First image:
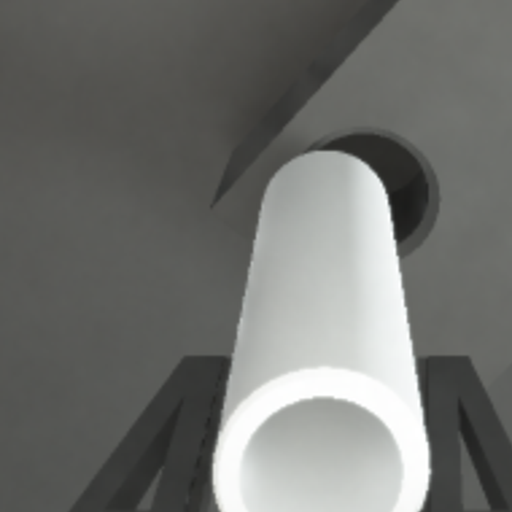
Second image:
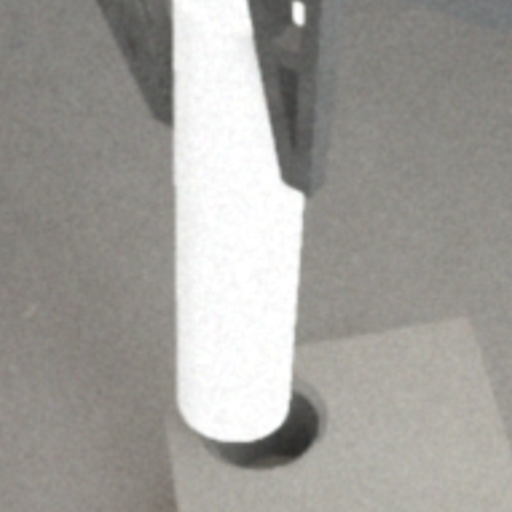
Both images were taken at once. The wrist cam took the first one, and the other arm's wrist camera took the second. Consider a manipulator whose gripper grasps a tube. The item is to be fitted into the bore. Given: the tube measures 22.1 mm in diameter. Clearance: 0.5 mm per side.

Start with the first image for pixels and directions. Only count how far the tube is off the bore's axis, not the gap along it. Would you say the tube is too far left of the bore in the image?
Yes

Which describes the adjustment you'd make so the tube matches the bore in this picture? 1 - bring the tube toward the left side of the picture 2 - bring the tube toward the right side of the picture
2

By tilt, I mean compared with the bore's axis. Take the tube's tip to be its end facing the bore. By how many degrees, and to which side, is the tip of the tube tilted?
3° to the left

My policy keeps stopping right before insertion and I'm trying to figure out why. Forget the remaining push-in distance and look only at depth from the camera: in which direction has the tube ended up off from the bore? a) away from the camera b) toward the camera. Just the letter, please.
a

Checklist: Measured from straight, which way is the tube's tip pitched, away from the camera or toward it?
The tip is pitched 9° away from the camera.

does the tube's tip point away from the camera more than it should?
yes

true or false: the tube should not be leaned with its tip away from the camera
true
